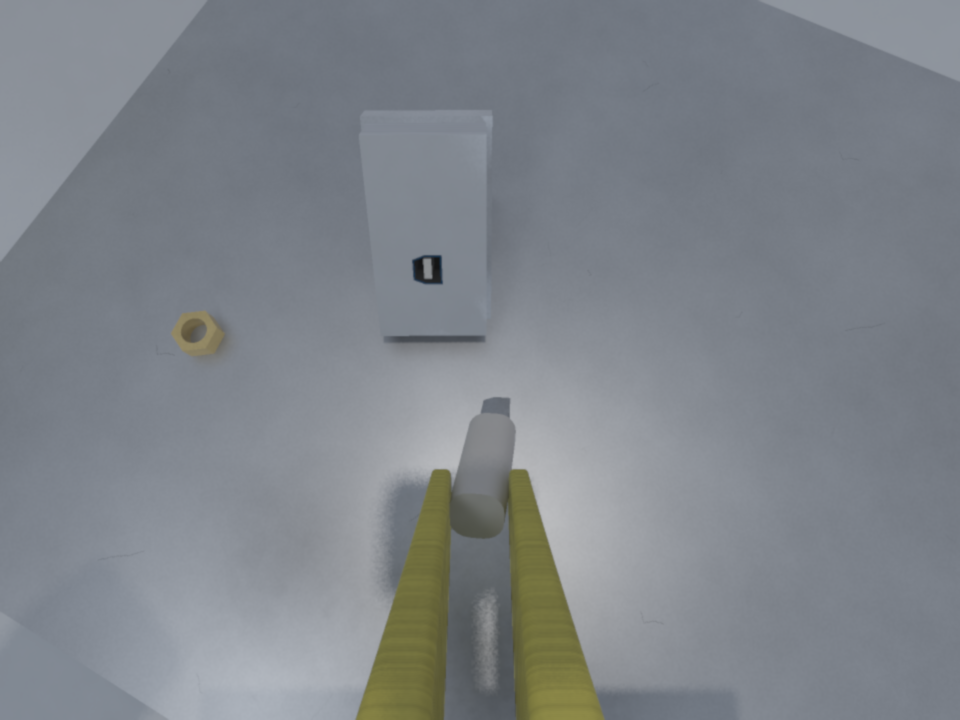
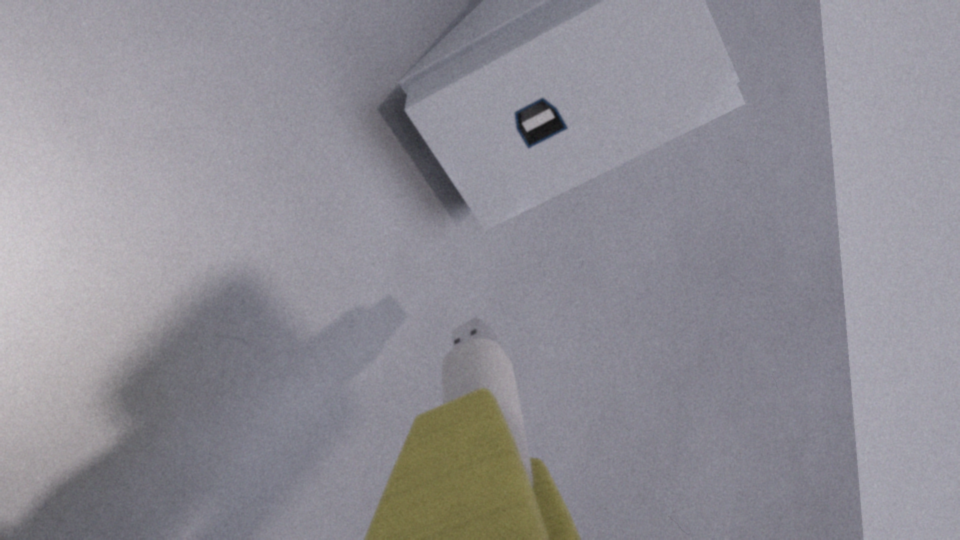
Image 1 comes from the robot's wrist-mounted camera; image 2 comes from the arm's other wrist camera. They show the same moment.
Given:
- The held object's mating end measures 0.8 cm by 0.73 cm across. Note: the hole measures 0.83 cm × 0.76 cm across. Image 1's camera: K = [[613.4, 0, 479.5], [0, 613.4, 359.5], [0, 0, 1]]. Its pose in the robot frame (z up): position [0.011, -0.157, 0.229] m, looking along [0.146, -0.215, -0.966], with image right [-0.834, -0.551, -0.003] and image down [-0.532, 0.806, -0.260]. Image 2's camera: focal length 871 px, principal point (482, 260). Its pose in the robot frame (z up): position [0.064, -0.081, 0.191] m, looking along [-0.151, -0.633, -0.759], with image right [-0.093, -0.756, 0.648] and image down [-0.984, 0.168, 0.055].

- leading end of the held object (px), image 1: (496, 409)

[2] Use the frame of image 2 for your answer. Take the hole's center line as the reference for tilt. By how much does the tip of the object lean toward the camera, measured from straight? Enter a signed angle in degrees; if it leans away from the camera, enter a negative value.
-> -9.8°

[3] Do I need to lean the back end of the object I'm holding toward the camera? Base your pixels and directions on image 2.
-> No.
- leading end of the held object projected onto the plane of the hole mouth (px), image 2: (474, 247)
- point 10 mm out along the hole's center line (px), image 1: (424, 285)
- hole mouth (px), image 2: (538, 121)
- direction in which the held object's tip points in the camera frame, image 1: [0.12, -0.42, 0.90]
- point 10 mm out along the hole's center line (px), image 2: (541, 143)
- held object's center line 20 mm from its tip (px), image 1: (489, 449)
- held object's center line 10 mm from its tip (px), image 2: (476, 362)
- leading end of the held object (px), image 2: (473, 336)
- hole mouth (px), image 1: (427, 270)
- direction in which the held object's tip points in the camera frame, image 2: [-0.06, -0.39, 0.92]

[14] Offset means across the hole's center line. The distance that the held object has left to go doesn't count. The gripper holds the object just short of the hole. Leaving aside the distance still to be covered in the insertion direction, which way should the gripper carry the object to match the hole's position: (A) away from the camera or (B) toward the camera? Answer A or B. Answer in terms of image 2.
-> B

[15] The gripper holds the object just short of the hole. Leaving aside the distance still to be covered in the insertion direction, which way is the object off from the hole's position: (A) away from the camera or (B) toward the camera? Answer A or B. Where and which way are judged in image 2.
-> A
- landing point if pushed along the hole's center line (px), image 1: (494, 346)

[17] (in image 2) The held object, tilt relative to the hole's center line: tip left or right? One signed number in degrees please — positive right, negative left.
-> -4.2

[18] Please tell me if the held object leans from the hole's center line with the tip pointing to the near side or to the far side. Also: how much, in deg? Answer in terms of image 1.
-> 7.8° to the far side

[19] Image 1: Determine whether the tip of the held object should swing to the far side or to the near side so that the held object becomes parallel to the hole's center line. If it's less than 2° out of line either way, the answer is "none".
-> near side

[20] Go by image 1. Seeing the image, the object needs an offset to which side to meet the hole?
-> The left

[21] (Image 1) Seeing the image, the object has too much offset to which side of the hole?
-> The right
